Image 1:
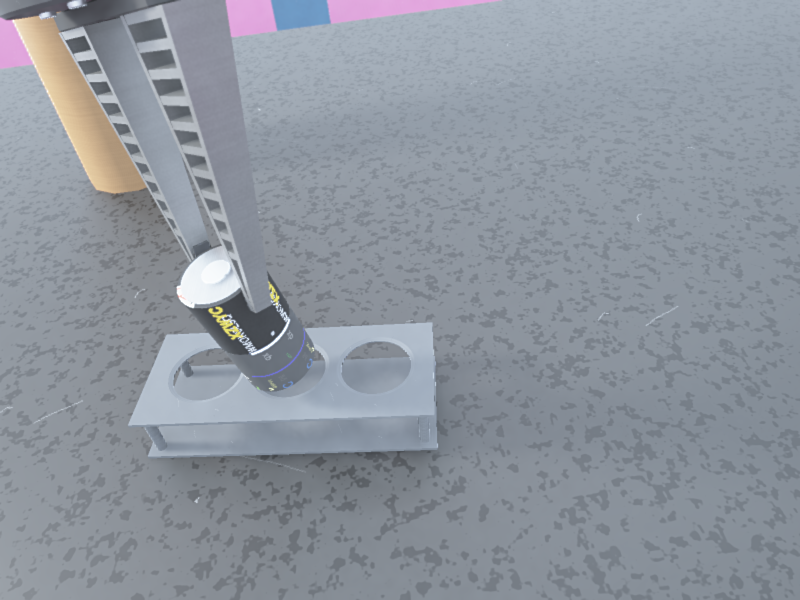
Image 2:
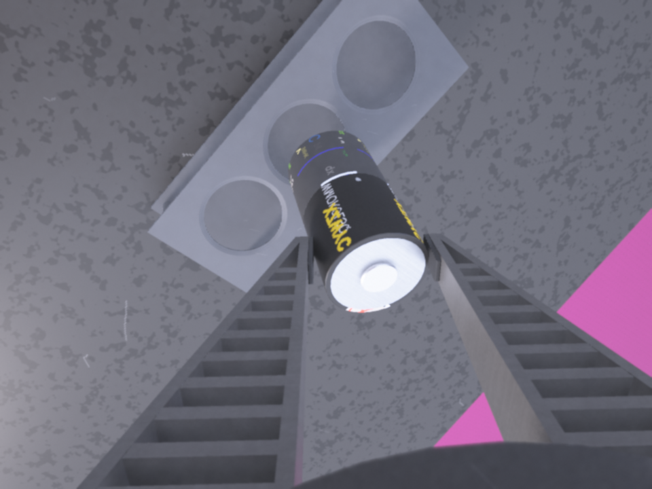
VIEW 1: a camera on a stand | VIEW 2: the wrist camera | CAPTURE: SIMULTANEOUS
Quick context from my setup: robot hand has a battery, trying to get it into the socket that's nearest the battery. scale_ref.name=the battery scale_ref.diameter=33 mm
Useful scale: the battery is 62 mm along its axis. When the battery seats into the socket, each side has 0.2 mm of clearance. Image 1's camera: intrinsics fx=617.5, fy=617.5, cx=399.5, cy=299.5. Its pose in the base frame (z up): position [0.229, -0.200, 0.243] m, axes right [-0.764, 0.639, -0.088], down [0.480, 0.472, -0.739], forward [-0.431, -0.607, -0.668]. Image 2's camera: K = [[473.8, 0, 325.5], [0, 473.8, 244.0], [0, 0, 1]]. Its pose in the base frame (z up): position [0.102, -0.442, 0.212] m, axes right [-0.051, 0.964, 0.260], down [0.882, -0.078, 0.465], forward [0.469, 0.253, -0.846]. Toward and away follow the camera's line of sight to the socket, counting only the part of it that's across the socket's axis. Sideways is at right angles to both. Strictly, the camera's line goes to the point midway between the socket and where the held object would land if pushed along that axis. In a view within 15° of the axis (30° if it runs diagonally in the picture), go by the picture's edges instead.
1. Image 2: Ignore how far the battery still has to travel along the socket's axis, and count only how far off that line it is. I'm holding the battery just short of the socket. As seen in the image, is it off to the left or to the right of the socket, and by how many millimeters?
To the right, 5.0 mm
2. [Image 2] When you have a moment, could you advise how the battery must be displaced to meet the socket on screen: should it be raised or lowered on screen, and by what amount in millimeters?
Raised, 5.5 mm
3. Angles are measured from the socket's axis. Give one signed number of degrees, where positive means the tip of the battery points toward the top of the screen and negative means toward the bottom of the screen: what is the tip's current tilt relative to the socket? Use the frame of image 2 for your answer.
12.7
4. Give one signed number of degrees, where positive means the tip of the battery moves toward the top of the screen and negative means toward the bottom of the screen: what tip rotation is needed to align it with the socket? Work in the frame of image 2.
-12.7
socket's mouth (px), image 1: [290, 368]
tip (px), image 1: [280, 360]
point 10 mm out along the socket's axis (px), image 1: [286, 354]
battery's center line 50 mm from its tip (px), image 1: [230, 291]
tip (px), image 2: [329, 168]
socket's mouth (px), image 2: [308, 145]
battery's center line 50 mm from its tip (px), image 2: [367, 251]
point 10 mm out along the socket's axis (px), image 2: [314, 152]
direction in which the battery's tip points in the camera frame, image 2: [-0.24, -0.65, 0.72]
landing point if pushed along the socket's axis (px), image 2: [320, 157]
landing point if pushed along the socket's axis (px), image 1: [287, 380]
